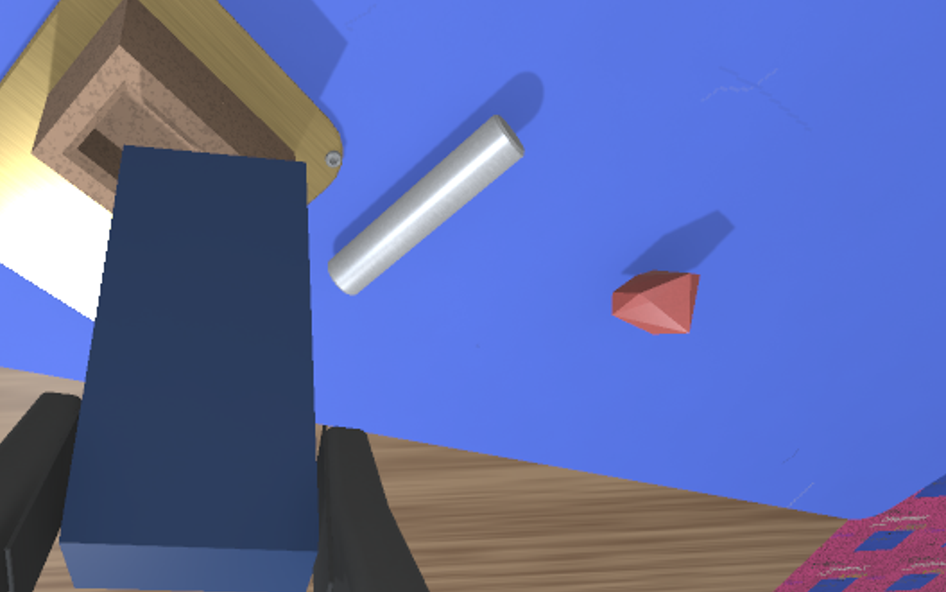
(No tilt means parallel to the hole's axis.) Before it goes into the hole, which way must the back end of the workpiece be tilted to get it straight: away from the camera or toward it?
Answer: The back end must be tilted 6.9° toward the camera.

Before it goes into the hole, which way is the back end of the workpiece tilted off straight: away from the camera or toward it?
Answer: The back end is tilted 6.9° away from the camera.

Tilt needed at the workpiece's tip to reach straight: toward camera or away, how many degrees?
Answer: Away, 6.9°

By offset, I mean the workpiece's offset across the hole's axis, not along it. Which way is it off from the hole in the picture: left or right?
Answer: Right

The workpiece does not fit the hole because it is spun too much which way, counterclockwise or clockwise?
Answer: counterclockwise

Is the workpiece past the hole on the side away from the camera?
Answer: No

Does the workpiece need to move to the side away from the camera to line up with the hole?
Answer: Yes

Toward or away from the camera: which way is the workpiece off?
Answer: Toward the camera

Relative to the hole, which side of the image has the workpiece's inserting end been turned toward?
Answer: Right

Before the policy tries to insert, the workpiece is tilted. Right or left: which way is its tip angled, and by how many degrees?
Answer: Right, 1.7 degrees

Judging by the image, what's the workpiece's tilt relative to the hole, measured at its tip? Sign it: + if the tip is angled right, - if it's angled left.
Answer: 1.7°
